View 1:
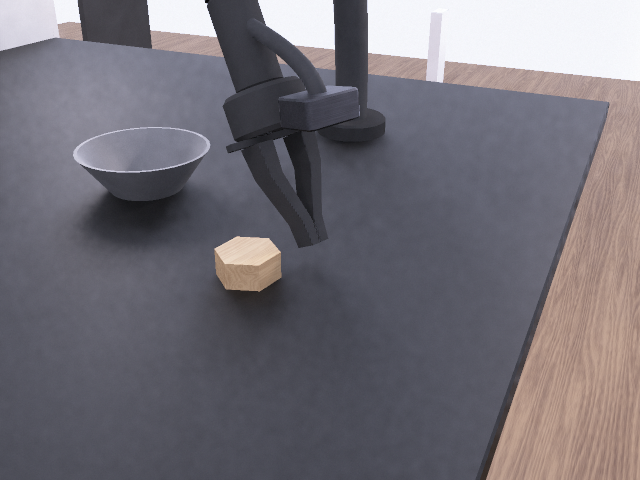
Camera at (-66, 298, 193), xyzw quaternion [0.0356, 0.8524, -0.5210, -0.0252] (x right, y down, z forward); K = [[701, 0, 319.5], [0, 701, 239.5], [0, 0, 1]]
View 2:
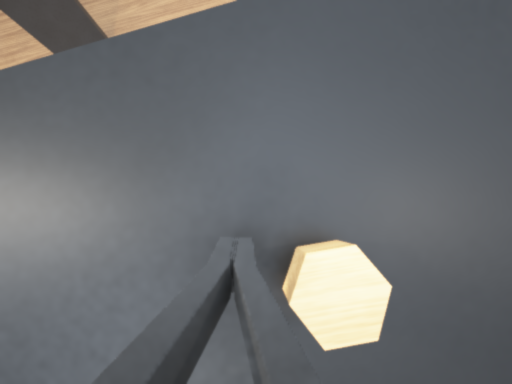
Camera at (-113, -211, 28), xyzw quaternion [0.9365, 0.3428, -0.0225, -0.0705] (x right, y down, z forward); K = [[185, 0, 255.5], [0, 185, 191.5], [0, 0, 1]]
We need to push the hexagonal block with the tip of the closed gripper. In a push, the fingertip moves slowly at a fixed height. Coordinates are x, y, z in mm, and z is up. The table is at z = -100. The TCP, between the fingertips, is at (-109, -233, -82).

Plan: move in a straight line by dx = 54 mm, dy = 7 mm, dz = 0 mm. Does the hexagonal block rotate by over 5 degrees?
Yes.

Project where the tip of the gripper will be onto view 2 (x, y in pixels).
(319, 308)

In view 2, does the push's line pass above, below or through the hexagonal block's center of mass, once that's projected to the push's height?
Below it

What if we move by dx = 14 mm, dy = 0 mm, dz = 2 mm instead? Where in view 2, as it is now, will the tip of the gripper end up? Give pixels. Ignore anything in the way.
(255, 270)

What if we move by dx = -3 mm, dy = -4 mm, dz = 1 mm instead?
(227, 255)

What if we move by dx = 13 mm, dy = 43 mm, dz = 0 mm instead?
(301, 210)
